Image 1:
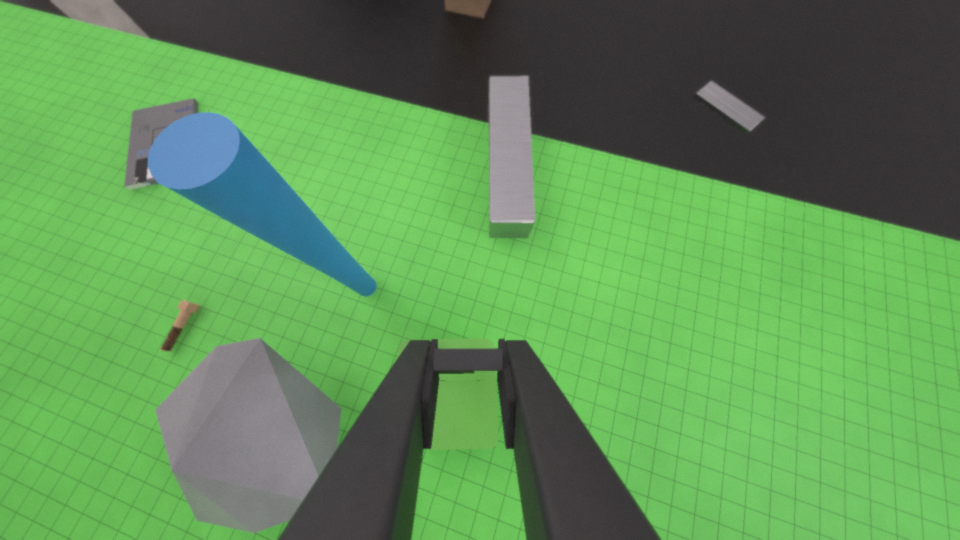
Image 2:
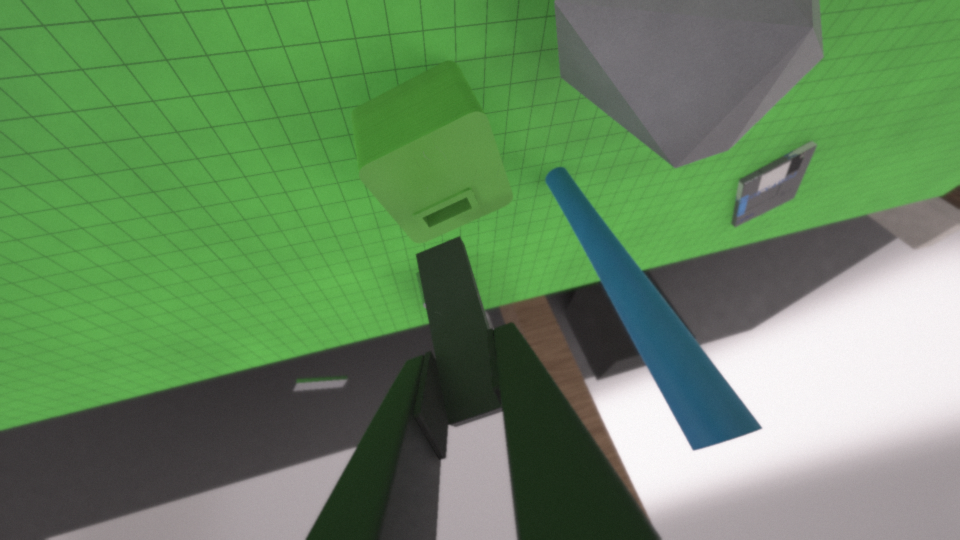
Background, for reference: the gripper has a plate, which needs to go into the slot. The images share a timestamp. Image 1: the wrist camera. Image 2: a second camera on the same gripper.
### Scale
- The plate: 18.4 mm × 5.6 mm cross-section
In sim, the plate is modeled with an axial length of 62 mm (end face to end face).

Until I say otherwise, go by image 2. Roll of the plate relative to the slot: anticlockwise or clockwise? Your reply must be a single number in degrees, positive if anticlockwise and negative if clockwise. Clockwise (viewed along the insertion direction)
-1

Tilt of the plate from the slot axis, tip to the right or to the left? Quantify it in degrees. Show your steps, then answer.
Tip at [440, 248]
50 mm back along its center line: [471, 375]
If it were straight, that would be at [476, 373]
The difference has a component of 5.1 px to the left
At about 3.31 px/mm, that's 5.1 / 3.31 = 1.5 mm
Its tail end leans asin(1.5 / 50) = 2° that way, so its tip points to the right
=> 2 degrees right
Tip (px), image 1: [467, 364]
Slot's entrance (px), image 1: [453, 366]
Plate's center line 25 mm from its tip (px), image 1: [468, 362]
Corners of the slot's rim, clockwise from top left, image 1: [433, 358], [474, 358], [474, 373], [433, 374]
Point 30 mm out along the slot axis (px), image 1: [448, 364]
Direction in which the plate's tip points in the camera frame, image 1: [0.00, 0.31, 0.95]
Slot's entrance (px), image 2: [447, 212]
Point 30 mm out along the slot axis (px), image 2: [467, 271]
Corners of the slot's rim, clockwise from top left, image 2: [422, 217], [466, 197], [472, 208], [429, 227]
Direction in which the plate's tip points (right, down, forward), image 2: [-0.24, -0.78, 0.57]
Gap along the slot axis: 15.2 mm
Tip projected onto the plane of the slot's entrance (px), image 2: [431, 220]
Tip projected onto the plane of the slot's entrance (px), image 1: [468, 365]

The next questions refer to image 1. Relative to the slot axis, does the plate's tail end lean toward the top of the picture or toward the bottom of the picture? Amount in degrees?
1 degree down

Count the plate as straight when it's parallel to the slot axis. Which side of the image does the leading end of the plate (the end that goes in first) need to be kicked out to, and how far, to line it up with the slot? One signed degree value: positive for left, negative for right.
-2°

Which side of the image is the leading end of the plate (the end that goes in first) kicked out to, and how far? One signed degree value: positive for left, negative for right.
2°
